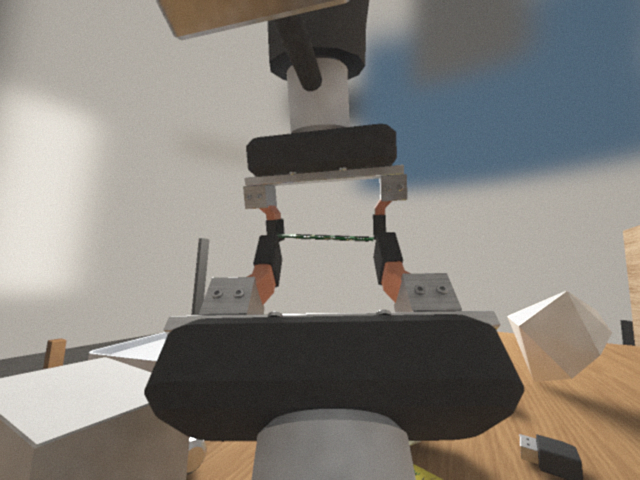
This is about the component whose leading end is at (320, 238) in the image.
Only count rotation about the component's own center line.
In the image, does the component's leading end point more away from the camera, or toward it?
toward

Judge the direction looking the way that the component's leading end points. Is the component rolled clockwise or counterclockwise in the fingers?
counterclockwise

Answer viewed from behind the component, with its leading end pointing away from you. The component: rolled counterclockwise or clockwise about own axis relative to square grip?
counterclockwise
